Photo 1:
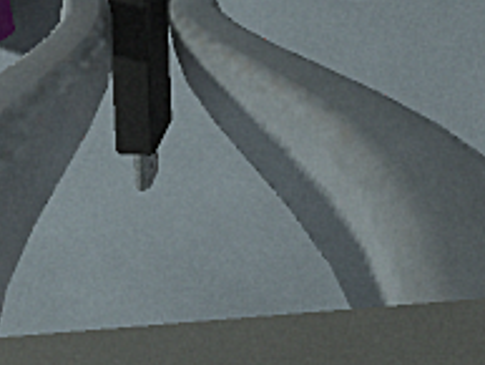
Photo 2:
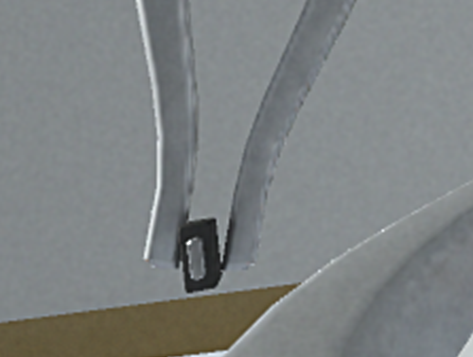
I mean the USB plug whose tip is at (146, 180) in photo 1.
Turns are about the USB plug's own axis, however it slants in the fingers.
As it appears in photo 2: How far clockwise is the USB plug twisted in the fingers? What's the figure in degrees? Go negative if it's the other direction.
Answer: -14
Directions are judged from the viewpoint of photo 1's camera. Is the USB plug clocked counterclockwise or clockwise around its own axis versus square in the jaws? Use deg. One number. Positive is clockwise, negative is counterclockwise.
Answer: 14
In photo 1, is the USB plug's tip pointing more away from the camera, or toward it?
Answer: Away
